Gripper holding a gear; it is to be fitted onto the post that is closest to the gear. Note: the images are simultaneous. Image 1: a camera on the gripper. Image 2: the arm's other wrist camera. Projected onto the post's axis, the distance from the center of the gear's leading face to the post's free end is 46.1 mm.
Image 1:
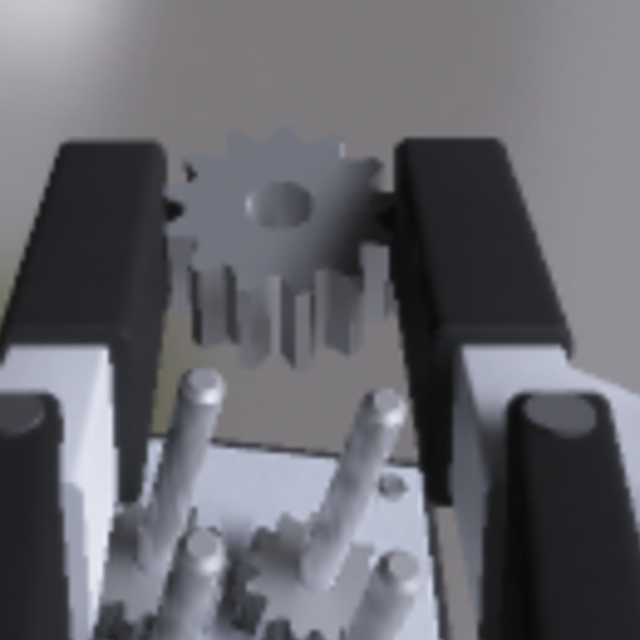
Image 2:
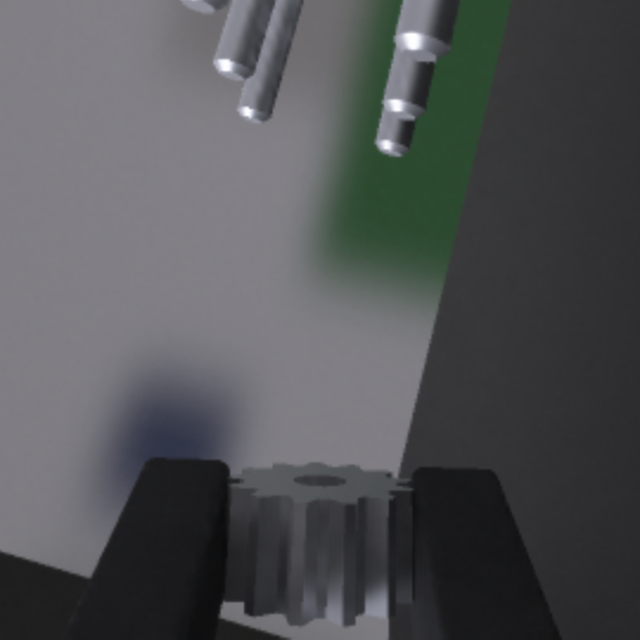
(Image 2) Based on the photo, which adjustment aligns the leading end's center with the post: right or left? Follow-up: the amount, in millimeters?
0 mm
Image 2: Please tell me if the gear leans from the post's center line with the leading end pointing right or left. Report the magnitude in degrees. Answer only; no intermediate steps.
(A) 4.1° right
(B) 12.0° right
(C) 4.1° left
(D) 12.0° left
D
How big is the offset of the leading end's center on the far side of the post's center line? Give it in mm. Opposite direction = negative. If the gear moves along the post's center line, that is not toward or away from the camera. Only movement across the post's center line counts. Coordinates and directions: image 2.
1
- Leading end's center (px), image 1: (280, 282)
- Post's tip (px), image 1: (202, 545)
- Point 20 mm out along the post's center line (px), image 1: (232, 445)
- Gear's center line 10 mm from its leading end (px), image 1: (280, 211)
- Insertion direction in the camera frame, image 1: [-0.17, 0.74, 0.65]
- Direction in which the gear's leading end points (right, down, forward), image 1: [0.04, 0.75, 0.66]
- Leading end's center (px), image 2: (320, 480)
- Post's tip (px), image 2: (402, 115)
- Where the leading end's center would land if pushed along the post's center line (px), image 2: (401, 116)
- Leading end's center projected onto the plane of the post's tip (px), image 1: (202, 539)
